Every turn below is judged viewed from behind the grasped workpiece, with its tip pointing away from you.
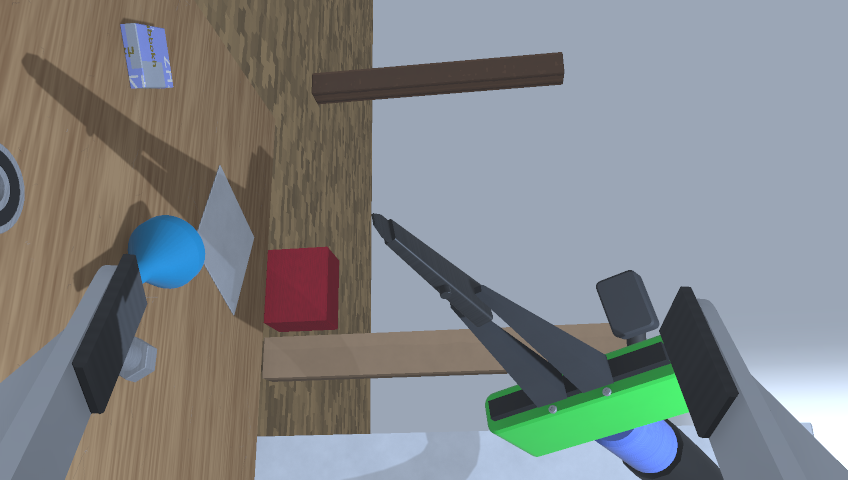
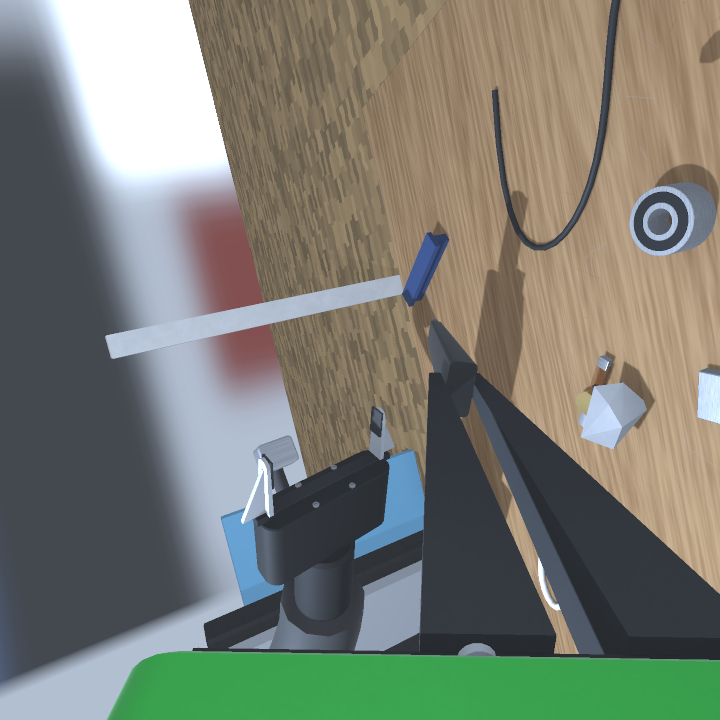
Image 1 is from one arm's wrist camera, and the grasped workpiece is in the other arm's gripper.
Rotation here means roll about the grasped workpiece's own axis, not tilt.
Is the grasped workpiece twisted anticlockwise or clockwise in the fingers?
Clockwise
